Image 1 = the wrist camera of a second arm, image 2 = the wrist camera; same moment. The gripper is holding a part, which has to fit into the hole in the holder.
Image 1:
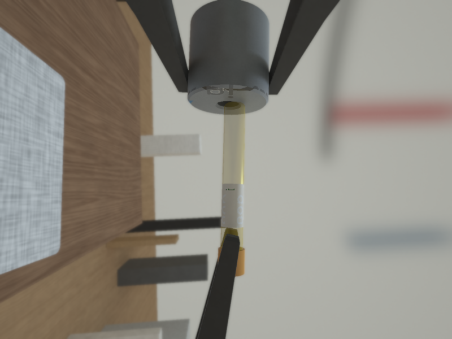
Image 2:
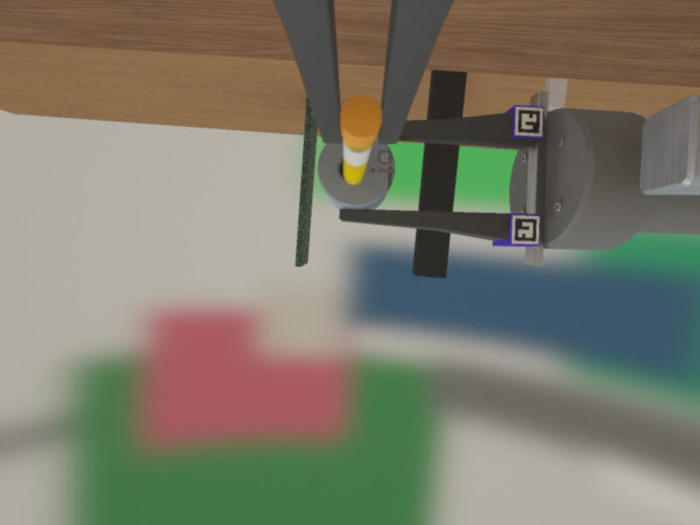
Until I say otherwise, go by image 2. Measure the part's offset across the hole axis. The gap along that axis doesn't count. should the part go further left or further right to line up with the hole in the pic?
further left
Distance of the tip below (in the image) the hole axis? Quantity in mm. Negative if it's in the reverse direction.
3
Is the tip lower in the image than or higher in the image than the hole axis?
lower
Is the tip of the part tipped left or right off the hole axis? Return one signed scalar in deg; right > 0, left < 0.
-2
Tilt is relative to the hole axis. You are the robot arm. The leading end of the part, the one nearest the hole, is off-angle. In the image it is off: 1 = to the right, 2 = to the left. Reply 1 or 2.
2
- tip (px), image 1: (234, 105)
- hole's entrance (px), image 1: (228, 105)
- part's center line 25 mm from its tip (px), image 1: (233, 154)
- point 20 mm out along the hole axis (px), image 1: (227, 144)
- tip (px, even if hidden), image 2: (353, 174)
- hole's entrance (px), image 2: (349, 168)
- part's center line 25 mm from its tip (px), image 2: (355, 162)
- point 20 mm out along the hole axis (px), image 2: (348, 158)
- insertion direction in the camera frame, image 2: [0.02, -0.01, 1.00]
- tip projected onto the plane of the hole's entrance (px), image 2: (353, 174)
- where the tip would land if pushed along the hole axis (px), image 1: (234, 104)
